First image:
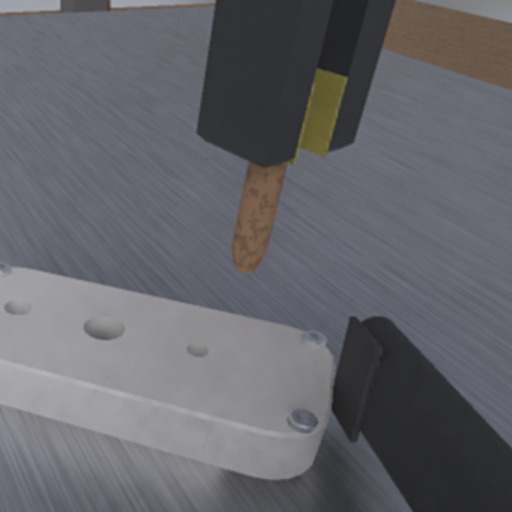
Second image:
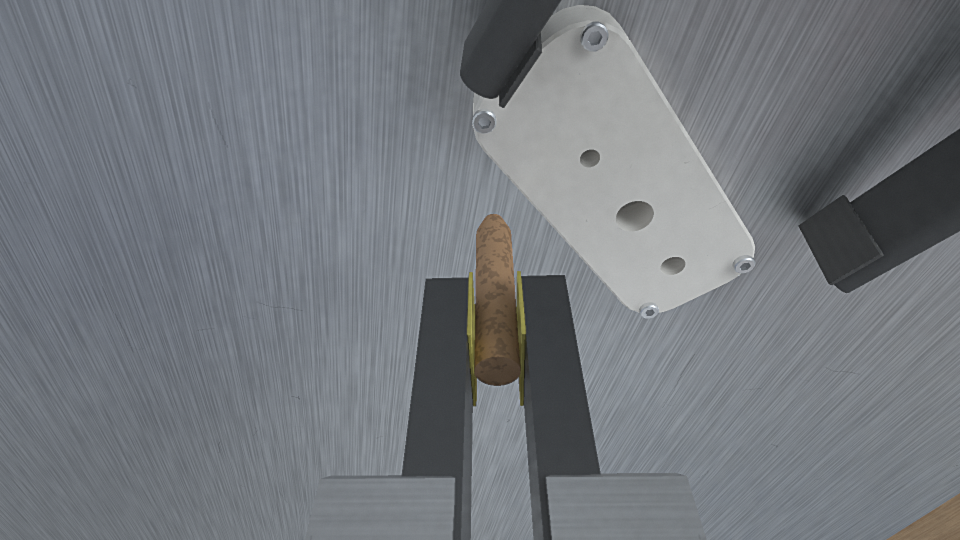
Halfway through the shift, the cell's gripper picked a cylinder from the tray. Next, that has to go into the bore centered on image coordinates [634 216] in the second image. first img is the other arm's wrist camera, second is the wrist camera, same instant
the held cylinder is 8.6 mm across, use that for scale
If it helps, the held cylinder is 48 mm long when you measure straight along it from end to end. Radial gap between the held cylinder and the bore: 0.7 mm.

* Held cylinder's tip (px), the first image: (244, 267)
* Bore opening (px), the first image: (104, 327)
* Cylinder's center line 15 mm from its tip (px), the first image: (256, 213)
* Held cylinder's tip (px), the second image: (493, 222)
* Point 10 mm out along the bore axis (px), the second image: (643, 239)
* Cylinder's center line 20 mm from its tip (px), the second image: (494, 273)
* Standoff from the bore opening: 8.9 mm
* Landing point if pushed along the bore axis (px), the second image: (492, 202)
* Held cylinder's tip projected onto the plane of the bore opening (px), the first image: (238, 297)
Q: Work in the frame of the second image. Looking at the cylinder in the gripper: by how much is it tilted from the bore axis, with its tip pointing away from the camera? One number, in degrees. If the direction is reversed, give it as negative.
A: 0
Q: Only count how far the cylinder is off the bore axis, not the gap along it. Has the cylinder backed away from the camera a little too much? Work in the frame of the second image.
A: No
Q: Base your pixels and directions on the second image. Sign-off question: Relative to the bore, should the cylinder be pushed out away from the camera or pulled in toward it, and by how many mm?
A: Out away from the camera, 14.6 mm
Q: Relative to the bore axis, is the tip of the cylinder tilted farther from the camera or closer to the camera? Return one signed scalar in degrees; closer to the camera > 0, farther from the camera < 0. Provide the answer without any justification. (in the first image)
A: 0
